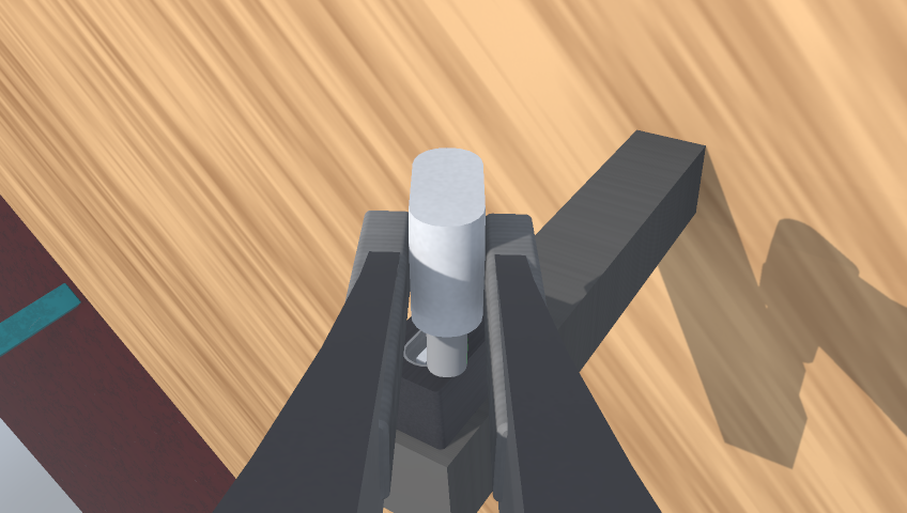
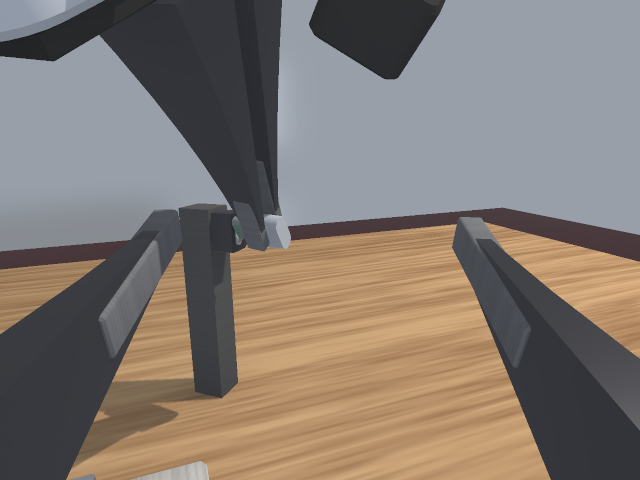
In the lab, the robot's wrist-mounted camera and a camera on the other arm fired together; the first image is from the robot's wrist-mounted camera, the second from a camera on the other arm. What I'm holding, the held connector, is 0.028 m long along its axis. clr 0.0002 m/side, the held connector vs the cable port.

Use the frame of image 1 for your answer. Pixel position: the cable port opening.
[440, 335]
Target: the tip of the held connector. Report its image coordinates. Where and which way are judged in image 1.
[447, 345]
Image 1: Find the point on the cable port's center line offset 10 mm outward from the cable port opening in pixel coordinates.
[436, 283]
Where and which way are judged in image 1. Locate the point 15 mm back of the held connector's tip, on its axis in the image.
[447, 265]
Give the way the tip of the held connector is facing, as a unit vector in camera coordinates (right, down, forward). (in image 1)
[-0.01, 0.80, 0.60]
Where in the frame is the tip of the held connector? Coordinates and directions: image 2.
[237, 227]
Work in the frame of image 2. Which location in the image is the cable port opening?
[238, 231]
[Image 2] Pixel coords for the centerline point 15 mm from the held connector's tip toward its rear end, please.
[261, 230]
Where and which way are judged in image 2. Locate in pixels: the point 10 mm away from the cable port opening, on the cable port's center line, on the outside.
[254, 232]
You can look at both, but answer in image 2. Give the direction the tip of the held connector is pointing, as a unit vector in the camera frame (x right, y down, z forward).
[-0.91, -0.10, 0.40]
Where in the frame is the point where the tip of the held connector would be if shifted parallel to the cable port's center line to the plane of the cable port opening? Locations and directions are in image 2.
[234, 227]
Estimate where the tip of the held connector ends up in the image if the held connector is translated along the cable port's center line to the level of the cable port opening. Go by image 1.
[447, 354]
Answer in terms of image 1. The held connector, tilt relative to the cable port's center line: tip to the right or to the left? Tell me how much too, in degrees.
3.1° left
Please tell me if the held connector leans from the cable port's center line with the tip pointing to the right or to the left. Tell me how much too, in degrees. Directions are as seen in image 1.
3.1° left
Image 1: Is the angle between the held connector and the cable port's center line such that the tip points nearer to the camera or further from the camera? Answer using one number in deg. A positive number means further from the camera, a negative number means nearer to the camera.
0.7
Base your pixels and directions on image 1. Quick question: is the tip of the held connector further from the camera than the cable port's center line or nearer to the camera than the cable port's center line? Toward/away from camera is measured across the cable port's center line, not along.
Nearer
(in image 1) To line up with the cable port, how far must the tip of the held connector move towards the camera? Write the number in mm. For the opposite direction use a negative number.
-4
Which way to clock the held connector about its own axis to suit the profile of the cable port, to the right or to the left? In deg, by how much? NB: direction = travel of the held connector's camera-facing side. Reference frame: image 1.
32.9° left
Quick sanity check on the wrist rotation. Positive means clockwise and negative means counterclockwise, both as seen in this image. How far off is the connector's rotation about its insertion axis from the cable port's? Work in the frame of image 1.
-32.9°
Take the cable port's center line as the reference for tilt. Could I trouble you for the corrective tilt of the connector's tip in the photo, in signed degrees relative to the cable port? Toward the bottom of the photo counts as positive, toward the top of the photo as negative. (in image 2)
+2.0°
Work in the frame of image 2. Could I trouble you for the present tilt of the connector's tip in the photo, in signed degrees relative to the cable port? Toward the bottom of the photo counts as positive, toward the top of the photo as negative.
-2.0°
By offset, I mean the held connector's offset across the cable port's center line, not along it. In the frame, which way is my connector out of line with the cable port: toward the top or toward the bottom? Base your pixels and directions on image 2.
top
